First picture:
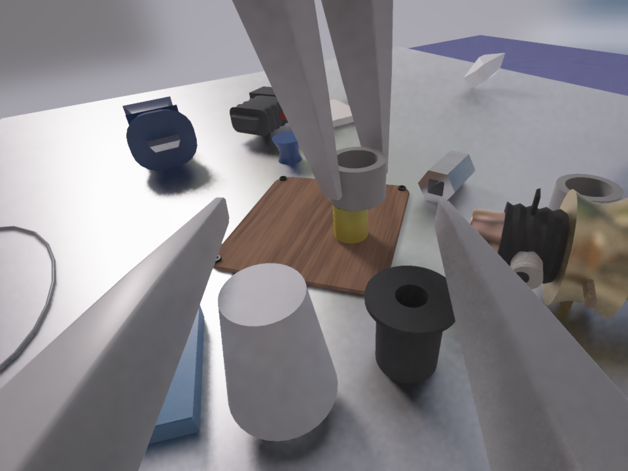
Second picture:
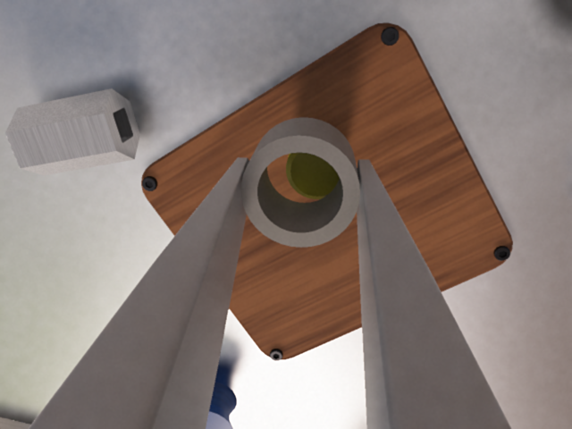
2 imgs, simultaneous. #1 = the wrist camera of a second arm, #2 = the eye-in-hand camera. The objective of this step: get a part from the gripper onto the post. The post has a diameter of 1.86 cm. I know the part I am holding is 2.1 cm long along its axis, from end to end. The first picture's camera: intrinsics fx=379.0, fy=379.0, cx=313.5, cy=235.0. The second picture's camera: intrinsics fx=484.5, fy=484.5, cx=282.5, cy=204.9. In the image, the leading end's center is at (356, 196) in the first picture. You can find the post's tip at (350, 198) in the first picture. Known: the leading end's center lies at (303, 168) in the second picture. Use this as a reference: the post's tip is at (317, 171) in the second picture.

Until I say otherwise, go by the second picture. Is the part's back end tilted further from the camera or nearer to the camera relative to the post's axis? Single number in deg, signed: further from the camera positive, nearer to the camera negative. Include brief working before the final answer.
If it were straight, the part would be seen about 18° from end-on
It's seen about 18° from end-on
Its back end leans 18 - 18 = 0°
Answer: 0
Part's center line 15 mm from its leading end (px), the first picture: (356, 170)
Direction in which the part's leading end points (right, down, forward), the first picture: [0.08, 0.81, 0.58]
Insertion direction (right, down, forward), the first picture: [0.08, 0.81, 0.58]
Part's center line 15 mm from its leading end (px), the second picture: (301, 185)
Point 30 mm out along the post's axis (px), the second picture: (314, 211)
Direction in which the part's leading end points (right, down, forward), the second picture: [0.09, -0.38, 0.92]
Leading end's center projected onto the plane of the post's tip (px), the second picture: (304, 167)
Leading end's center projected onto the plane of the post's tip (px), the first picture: (356, 196)
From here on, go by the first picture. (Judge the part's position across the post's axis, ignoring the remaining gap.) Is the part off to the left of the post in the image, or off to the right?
It's off to the right.
